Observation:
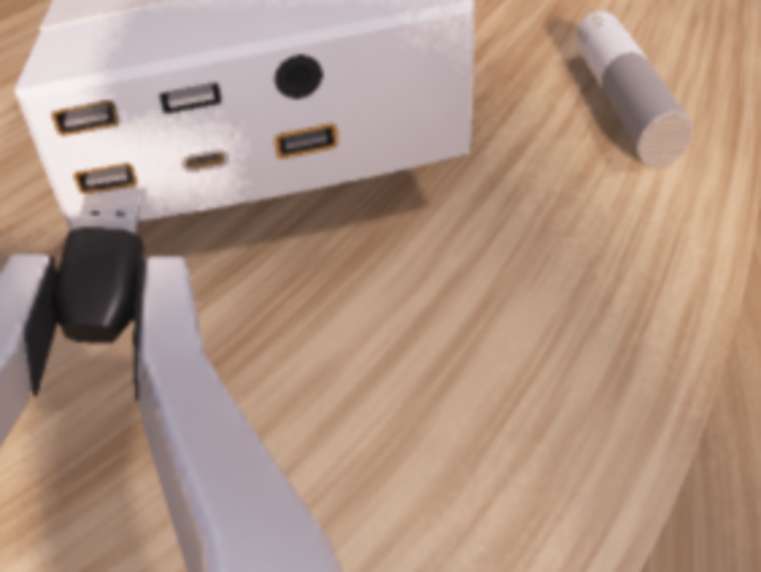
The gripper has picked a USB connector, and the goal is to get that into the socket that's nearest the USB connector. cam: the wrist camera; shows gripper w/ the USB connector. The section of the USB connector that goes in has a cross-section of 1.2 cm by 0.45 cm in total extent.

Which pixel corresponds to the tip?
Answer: (112,202)
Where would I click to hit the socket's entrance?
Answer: (105,178)
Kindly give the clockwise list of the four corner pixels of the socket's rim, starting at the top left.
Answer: (76,174), (129,165), (134,183), (82,191)
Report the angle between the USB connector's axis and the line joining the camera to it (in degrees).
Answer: 45 degrees
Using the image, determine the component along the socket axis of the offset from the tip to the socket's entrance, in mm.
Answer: 9.7 mm
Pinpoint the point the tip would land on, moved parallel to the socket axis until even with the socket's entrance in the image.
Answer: (115,175)
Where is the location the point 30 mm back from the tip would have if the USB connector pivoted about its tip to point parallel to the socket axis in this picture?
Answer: (100,306)
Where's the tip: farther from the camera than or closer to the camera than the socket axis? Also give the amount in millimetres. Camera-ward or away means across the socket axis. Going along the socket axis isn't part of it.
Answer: Closer, 1.3 mm
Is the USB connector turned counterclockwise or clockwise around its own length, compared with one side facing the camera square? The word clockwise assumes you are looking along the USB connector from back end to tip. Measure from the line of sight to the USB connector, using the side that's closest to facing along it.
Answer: Counterclockwise
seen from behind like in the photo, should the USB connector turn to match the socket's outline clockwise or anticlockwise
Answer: anticlockwise
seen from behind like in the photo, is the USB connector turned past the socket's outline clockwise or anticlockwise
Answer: clockwise
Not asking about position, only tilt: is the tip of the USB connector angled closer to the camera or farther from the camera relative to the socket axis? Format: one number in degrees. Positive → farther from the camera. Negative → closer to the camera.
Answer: -6
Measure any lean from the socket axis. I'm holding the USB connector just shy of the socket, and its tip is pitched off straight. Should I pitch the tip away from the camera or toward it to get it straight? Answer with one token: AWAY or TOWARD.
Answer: AWAY
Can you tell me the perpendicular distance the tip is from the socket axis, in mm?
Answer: 2.5 mm
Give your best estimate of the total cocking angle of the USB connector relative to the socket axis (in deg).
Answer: 6 degrees
